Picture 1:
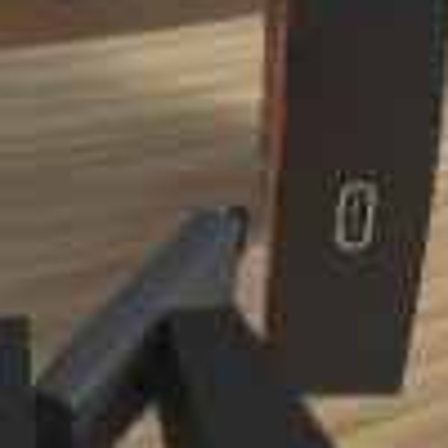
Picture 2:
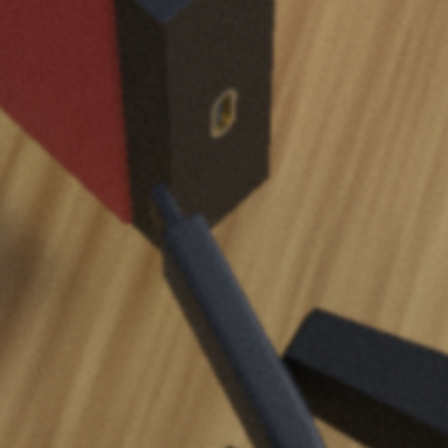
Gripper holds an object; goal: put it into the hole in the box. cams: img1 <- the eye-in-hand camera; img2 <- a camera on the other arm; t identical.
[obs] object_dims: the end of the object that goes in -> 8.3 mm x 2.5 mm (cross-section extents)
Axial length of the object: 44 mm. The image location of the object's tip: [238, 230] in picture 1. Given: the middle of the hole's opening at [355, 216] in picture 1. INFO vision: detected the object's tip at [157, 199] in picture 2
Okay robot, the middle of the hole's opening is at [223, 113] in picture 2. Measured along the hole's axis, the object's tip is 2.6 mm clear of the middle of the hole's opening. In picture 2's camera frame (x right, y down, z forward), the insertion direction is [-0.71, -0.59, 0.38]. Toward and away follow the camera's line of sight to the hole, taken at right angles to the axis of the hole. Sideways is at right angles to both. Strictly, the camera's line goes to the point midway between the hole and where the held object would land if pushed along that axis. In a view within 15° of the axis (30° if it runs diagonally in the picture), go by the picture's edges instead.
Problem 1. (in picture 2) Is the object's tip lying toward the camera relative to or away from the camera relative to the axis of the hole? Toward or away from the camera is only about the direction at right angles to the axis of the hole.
Toward
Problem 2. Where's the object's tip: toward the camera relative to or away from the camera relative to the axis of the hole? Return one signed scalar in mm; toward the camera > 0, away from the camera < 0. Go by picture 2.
4
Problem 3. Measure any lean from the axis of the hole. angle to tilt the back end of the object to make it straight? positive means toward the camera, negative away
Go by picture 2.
-7.5°
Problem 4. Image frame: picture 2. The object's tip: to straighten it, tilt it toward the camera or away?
Toward, by 7.5°.
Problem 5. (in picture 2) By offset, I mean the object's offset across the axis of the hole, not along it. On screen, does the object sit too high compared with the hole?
No
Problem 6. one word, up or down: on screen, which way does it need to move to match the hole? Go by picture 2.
up
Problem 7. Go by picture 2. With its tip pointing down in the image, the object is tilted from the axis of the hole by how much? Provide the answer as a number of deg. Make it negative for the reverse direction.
-17.3
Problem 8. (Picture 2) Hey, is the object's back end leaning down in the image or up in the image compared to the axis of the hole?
Down
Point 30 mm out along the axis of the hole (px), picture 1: [366, 361]
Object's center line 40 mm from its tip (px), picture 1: [75, 413]
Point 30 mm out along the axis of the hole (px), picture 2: [392, 261]
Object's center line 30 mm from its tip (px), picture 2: [262, 396]
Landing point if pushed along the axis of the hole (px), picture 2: [143, 186]
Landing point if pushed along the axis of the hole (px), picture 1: [239, 220]
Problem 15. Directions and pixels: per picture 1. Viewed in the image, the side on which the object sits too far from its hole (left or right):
Left
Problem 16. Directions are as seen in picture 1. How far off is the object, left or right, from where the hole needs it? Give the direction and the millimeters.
15 mm left
